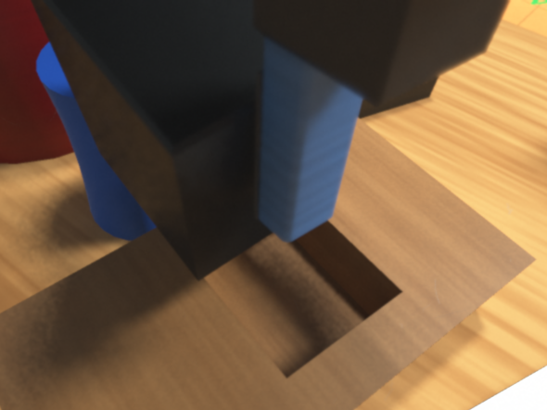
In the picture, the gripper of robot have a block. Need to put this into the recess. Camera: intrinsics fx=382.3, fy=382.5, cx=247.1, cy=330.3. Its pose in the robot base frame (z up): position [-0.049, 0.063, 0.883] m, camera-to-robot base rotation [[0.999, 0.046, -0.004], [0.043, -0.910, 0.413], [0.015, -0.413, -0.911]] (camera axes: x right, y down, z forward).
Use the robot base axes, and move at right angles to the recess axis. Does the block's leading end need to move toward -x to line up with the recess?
no

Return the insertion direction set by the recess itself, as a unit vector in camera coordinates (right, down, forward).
[-0.02, 0.41, 0.91]

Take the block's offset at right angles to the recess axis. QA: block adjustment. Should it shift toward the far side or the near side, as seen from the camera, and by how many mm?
Near side, 14.8 mm

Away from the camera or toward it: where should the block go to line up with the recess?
Toward it

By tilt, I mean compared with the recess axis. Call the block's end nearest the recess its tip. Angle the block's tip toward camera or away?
toward

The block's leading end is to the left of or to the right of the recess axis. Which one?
left

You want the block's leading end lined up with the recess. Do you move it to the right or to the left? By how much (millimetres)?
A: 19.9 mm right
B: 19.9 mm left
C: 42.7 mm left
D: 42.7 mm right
A

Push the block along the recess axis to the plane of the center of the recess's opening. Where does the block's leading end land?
(207, 216)

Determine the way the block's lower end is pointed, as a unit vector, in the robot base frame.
[-0.03, 0.13, -0.99]

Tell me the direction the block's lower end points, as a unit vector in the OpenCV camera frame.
[-0.04, 0.29, 0.96]

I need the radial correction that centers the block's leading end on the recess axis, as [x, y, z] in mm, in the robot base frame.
[20.4, -14.0, 0.0]

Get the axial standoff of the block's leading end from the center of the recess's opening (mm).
11.5 mm

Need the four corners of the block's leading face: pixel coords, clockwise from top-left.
(105, 156), (206, 102), (303, 210), (199, 278)

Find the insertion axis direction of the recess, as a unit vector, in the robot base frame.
[0.00, 0.00, -1.00]

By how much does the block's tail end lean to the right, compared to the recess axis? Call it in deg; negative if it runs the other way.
1

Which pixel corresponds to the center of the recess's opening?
(284, 264)

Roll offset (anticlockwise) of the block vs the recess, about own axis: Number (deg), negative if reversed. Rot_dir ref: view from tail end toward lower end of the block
0

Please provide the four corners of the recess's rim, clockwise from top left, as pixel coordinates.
(171, 238), (282, 176), (402, 291), (286, 378)

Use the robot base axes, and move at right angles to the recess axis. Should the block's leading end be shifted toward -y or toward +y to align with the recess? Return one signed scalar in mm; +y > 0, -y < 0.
-14.0

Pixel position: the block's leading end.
(203, 183)

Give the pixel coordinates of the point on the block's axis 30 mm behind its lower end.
(189, 60)

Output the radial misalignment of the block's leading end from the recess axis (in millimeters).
24.8 mm
